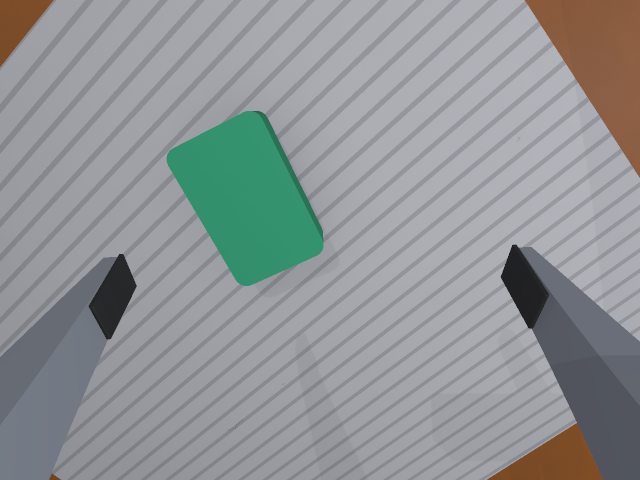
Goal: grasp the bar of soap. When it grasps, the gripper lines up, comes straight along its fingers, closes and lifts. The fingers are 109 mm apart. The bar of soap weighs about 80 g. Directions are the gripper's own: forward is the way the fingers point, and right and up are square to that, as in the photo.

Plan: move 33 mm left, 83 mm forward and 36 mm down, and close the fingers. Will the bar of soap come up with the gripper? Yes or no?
No
